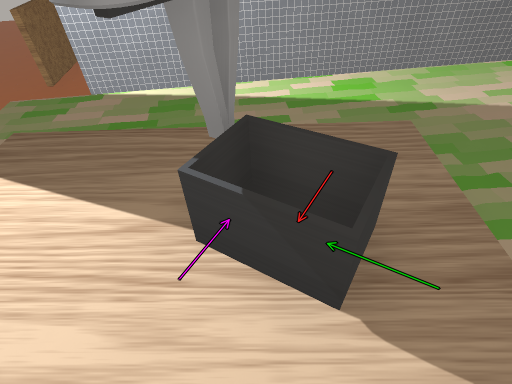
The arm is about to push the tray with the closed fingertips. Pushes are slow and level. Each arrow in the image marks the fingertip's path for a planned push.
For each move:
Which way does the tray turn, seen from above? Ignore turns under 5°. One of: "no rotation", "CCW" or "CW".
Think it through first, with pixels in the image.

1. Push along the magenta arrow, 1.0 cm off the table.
Center of mass: (287, 206)
Path: (179, 278) to (229, 219)
Looking along the push, its line passes 3.4 cm left of the center of mass.
Pushing on the left turns it clockwise.
Answer: CW
